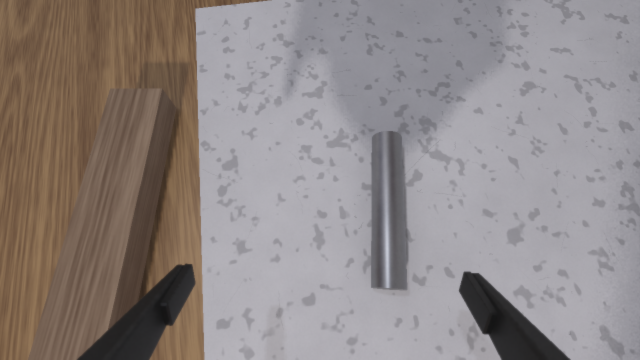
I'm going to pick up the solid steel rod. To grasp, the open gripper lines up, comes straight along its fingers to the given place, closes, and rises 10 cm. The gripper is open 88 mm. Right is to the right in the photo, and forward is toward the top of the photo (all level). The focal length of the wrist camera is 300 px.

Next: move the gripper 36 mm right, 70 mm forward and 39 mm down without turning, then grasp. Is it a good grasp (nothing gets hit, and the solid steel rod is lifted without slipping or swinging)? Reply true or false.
false

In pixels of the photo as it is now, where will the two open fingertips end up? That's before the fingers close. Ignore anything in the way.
(308, 143) and (472, 147)

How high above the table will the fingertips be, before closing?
31 mm
